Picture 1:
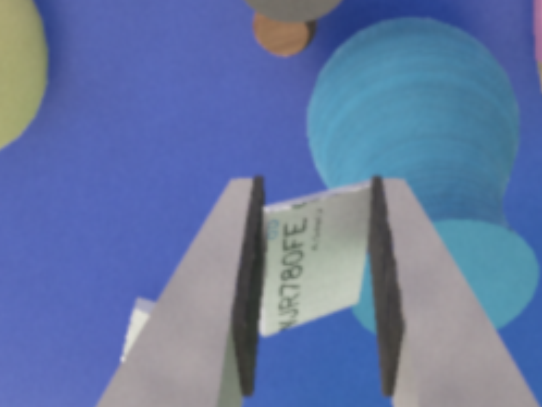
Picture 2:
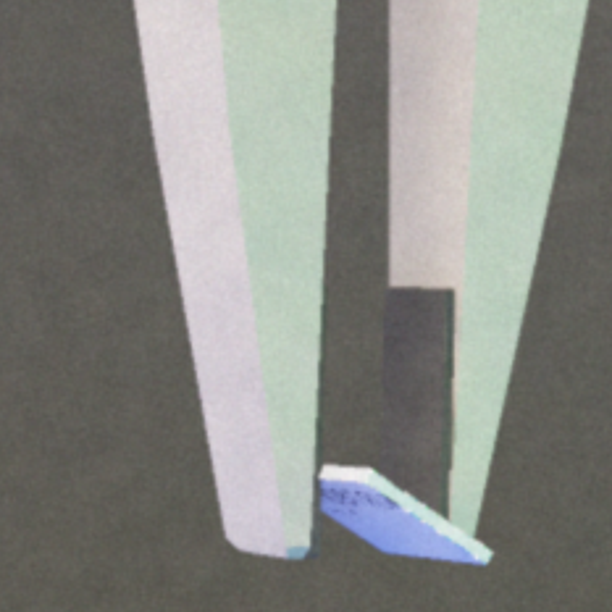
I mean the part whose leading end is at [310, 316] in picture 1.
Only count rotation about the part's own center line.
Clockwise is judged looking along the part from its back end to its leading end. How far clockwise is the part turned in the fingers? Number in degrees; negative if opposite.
-31
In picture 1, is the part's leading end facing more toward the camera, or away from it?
Away
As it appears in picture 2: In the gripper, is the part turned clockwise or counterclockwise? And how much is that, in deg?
31° clockwise
